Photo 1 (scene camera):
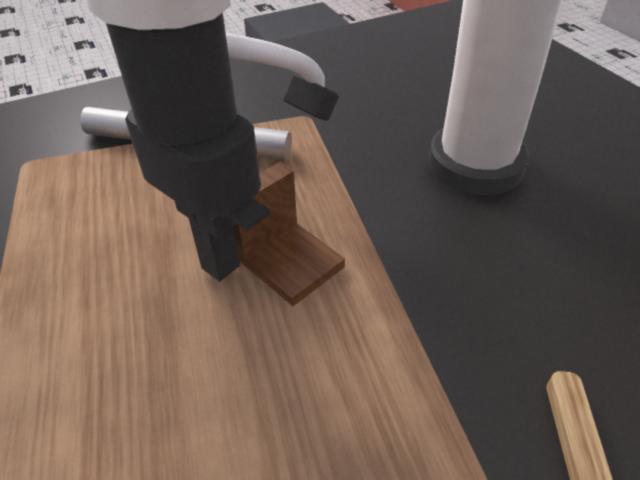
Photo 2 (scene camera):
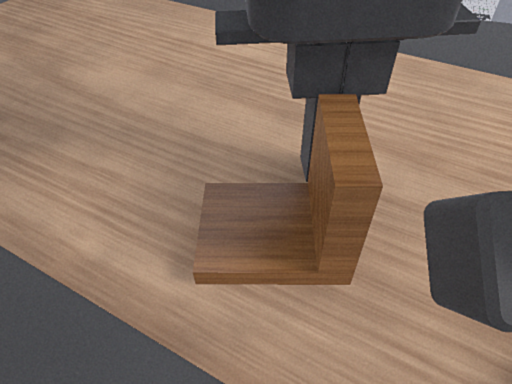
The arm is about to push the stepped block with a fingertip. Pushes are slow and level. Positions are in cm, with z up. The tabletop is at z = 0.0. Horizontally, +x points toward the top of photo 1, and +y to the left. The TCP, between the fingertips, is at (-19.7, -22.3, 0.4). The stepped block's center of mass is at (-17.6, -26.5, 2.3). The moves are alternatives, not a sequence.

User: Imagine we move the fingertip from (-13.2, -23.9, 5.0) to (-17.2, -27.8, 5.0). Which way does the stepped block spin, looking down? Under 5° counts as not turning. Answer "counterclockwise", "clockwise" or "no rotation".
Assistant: clockwise

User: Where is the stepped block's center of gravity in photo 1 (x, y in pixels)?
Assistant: (274, 231)

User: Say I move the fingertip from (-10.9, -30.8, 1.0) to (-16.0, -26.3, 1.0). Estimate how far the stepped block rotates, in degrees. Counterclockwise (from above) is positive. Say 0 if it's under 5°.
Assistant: 14

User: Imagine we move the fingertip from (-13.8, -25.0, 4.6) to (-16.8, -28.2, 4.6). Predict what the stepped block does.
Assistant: It slides, and turns clockwise by about 35° (seen from above).

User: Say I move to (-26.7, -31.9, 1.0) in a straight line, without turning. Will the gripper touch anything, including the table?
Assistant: Yes.

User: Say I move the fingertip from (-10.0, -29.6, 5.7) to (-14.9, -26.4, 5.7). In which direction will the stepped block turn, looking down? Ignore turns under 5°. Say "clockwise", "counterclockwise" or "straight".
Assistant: counterclockwise

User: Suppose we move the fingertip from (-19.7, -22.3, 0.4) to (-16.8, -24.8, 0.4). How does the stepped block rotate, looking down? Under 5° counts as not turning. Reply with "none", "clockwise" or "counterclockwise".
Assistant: clockwise

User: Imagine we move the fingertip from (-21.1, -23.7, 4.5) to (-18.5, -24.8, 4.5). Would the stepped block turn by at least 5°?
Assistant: Yes
